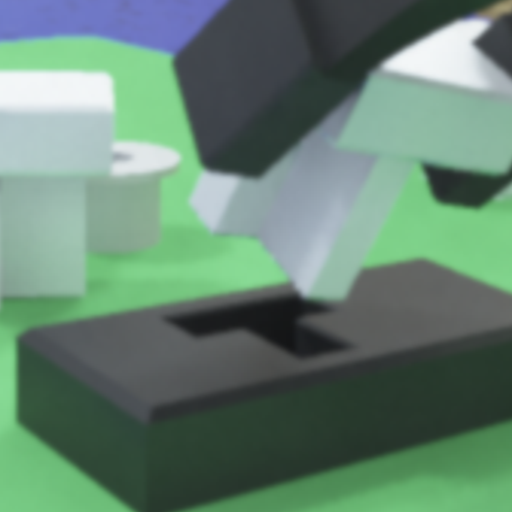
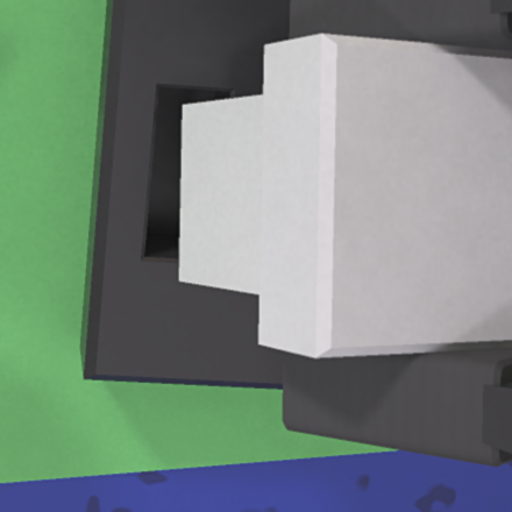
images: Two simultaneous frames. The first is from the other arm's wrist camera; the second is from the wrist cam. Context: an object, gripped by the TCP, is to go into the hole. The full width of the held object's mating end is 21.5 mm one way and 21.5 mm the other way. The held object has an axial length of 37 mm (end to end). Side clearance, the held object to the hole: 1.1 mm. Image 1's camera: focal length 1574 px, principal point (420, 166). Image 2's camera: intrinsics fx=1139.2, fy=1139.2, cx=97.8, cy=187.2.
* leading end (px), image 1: (283, 258)
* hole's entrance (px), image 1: (279, 327)
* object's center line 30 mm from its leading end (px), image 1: (377, 74)
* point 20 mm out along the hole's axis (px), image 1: (283, 189)
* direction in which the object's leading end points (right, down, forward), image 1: [-0.44, 0.84, 0.32]
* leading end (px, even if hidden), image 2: (251, 194)
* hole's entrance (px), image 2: (238, 179)
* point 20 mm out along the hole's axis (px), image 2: (267, 217)
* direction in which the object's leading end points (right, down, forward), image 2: [-0.41, -0.01, 0.91]
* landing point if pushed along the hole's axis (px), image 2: (237, 176)
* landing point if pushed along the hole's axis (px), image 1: (281, 326)
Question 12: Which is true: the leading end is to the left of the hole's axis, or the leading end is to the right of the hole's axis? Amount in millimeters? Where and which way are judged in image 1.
right, 0.2 mm
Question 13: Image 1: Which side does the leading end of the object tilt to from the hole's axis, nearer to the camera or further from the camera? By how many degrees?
further, 9.5°
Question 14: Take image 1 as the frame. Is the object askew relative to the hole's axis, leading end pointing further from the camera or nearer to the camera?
further
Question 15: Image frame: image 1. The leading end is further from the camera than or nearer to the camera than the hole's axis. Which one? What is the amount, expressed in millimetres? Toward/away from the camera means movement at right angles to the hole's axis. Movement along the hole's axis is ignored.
further, 0.3 mm
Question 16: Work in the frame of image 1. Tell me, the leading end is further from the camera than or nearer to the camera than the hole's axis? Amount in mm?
further, 0.3 mm
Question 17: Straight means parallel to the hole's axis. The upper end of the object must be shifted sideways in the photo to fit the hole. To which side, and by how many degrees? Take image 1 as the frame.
Left, 22.8°
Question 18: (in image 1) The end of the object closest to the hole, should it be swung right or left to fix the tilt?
It should be swung right.
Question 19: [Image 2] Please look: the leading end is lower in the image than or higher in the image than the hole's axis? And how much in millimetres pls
higher, 0.4 mm
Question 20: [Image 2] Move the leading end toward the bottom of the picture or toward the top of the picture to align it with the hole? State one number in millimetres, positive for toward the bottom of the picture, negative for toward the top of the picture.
0.4
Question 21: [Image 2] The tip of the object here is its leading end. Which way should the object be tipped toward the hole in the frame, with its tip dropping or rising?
rising
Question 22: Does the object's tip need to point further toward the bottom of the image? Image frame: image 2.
No
